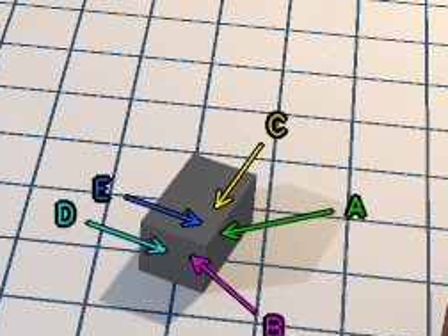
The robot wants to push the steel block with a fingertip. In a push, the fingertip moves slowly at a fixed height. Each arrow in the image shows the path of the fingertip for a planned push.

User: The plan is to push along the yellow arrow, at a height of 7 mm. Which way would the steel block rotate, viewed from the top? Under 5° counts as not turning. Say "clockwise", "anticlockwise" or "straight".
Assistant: straight
